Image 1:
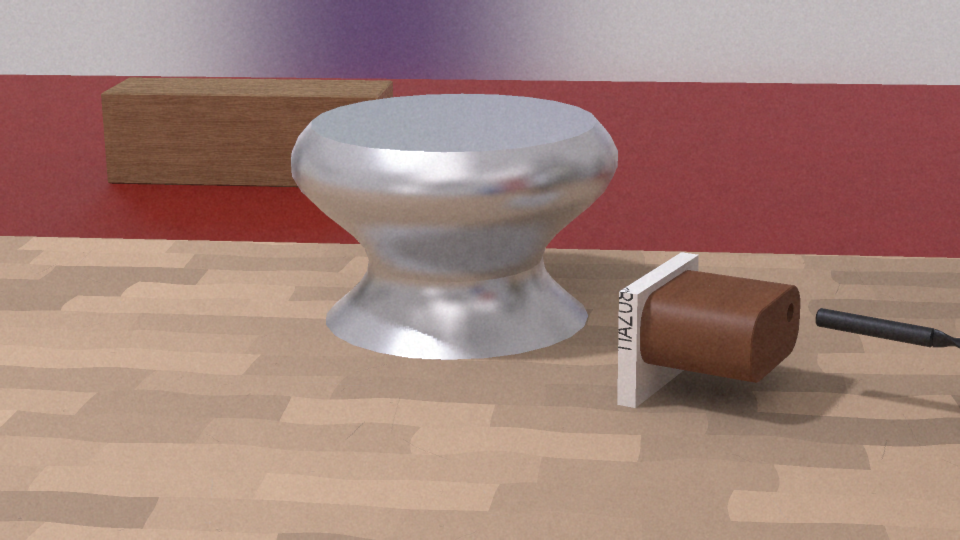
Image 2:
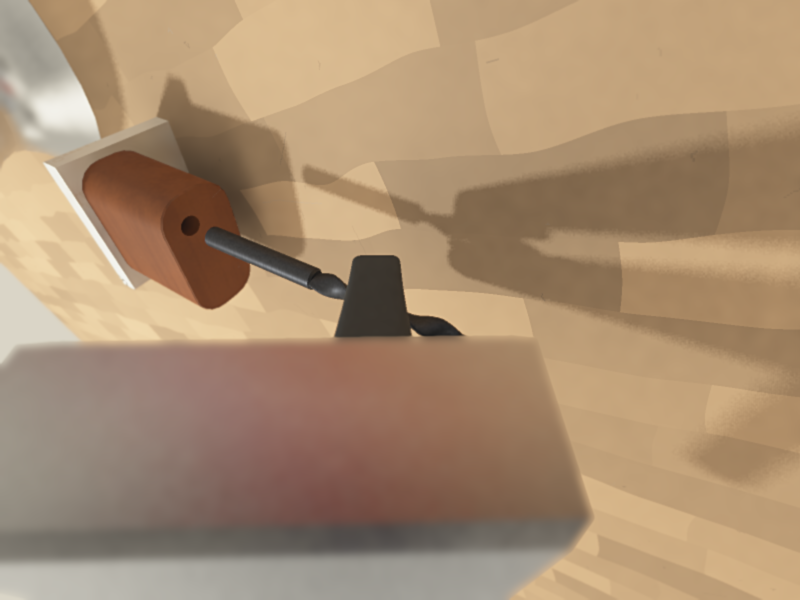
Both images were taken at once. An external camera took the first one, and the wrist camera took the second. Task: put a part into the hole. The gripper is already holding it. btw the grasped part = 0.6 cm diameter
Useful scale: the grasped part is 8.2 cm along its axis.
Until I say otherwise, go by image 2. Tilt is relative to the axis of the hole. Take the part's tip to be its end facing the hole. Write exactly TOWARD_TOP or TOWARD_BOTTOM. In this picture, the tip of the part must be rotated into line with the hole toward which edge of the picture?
TOWARD_TOP
